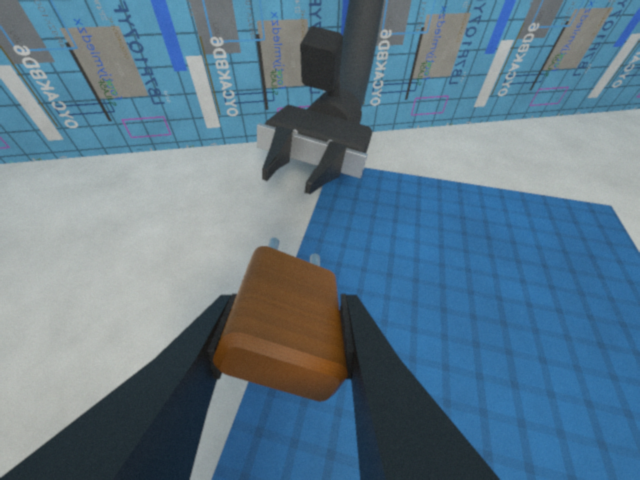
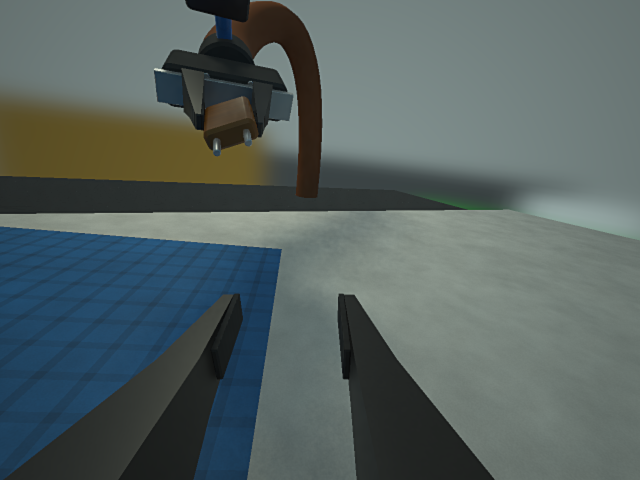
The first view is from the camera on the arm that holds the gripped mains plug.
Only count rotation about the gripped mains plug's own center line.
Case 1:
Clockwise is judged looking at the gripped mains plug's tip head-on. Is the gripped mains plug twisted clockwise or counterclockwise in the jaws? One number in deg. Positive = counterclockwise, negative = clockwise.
25
